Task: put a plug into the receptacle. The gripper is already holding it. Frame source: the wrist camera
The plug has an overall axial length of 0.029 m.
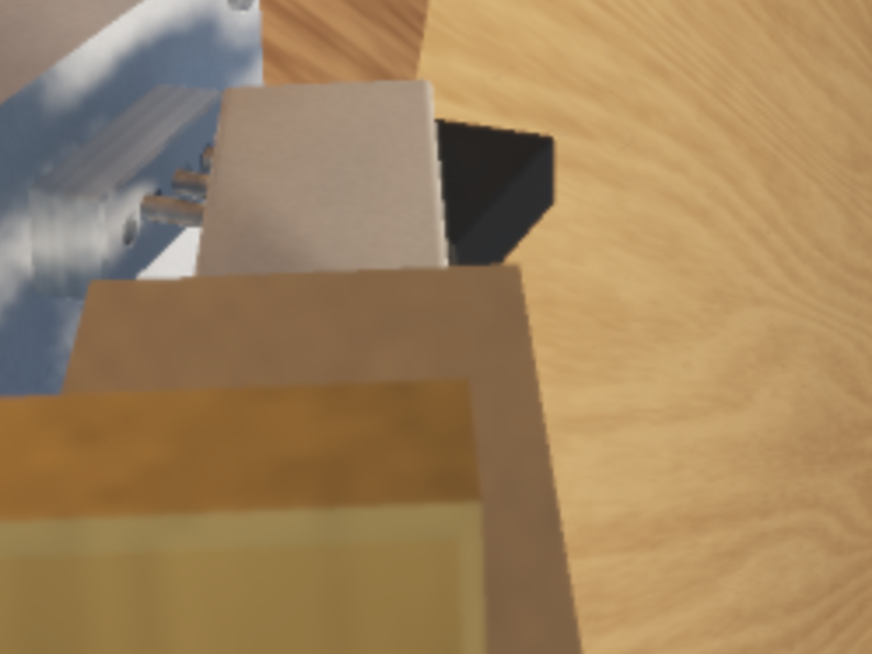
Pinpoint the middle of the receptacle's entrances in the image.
(171, 193)
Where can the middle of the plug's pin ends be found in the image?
(193, 169)
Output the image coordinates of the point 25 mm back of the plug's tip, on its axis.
(463, 215)
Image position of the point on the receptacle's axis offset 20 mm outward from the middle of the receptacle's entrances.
(383, 221)
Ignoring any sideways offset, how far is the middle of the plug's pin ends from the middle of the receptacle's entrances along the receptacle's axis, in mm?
5 mm
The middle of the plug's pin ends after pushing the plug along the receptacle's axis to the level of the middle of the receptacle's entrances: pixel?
(141, 163)
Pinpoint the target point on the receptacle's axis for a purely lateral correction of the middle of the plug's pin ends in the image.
(222, 199)
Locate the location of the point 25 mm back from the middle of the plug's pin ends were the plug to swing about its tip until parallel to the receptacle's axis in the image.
(472, 205)
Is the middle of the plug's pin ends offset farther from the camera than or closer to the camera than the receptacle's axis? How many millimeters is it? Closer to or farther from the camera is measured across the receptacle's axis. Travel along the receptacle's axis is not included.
Closer, 7 mm
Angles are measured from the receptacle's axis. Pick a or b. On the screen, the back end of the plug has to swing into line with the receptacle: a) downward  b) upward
b
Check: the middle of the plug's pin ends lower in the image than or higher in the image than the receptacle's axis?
Higher
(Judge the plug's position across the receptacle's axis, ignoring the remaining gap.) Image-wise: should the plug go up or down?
Down
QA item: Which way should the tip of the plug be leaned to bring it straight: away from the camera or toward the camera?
The tip should be leaned 4° toward the camera.
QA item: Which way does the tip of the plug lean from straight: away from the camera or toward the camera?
The tip leans 4° away from the camera.
